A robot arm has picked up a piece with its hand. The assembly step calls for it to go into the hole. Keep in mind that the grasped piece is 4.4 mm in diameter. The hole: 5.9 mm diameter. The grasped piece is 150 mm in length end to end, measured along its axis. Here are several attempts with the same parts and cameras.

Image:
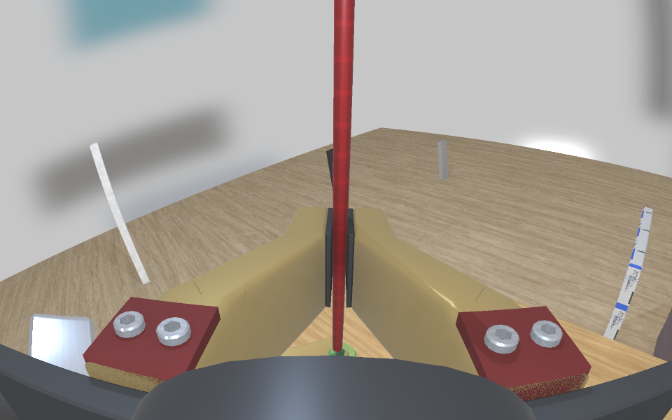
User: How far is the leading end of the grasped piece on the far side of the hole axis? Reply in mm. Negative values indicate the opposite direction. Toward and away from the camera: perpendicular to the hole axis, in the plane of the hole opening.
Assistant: 2.8

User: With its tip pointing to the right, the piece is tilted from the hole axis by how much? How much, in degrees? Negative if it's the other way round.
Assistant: 0.0

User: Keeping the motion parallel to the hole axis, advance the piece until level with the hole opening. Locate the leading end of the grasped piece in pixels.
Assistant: (337, 348)

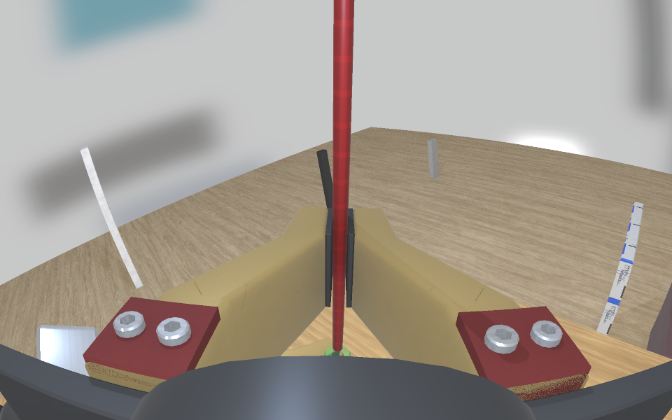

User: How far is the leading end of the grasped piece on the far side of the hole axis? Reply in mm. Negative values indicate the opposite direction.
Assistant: 0.5

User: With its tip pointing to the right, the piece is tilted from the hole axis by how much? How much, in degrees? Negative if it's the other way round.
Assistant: 0.1

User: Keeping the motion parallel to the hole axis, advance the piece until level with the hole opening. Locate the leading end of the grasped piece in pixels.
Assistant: (337, 354)

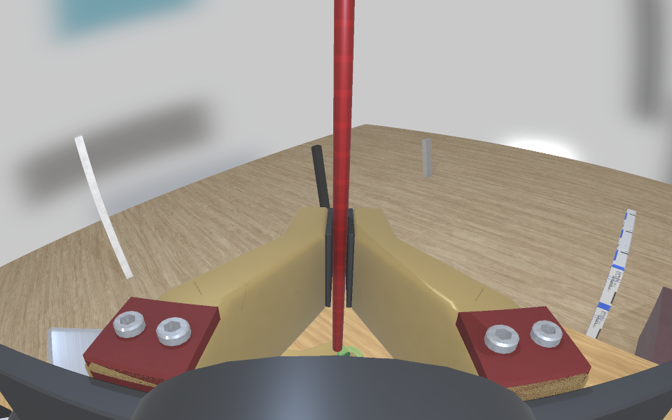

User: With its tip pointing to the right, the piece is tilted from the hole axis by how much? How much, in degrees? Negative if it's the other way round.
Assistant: 2.4

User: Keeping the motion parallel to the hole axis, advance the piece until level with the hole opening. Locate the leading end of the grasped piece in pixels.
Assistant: (336, 355)

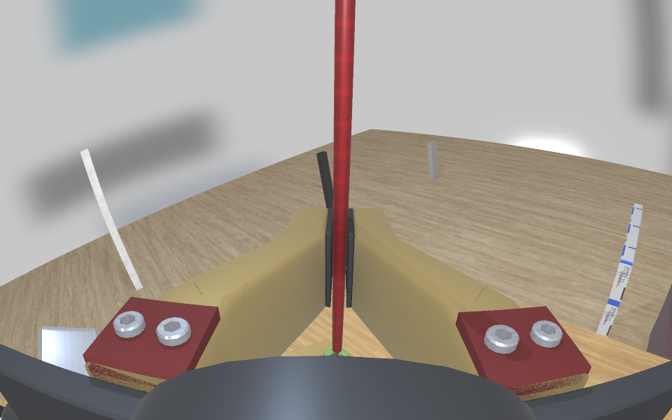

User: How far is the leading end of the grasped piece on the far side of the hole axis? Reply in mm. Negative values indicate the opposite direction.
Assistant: -0.3

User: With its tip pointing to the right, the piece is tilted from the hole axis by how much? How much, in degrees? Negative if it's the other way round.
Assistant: -0.1

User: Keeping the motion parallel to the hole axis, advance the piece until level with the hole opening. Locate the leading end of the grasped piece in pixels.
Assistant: (336, 357)

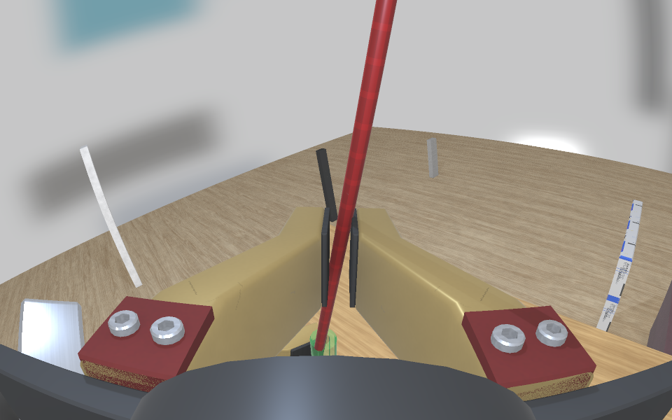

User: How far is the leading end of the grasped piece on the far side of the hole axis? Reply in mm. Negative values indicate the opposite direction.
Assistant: -4.4

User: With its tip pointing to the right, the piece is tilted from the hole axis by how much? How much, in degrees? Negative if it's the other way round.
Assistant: -7.2

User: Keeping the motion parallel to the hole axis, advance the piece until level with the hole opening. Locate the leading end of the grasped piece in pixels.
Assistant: (319, 347)

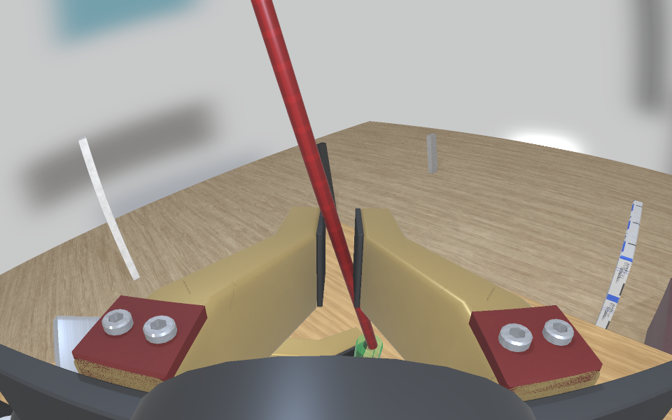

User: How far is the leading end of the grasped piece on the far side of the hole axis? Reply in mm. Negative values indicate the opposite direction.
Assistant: -0.7

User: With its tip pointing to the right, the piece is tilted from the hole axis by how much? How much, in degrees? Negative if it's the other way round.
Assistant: 14.9

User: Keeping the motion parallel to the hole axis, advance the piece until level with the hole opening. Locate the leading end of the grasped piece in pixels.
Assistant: (372, 346)

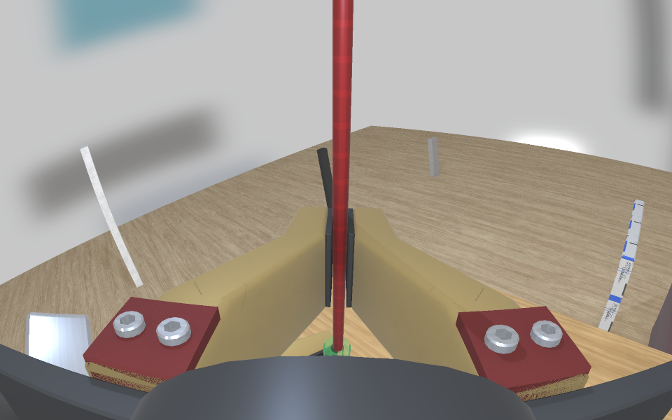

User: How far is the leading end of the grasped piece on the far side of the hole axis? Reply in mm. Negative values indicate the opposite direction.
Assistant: 0.1

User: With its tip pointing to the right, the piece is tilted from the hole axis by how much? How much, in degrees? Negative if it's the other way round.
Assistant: 0.1

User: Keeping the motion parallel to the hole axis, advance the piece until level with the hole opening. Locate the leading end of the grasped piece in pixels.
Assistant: (338, 347)

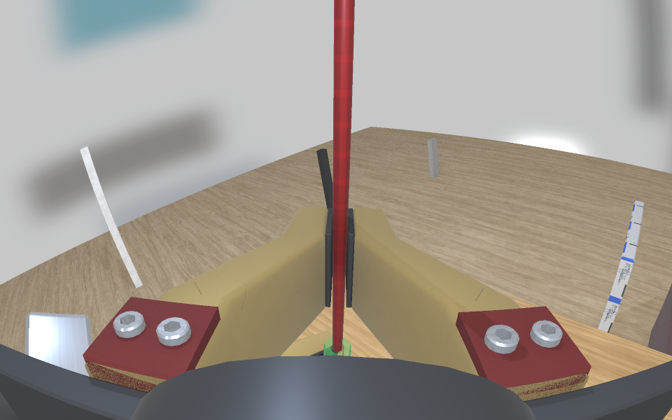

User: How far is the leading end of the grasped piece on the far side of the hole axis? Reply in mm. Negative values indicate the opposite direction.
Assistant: 0.0

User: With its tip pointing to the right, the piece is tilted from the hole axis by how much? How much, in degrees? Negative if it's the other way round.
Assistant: 0.0

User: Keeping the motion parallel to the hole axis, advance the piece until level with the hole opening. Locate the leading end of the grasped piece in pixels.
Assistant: (337, 347)
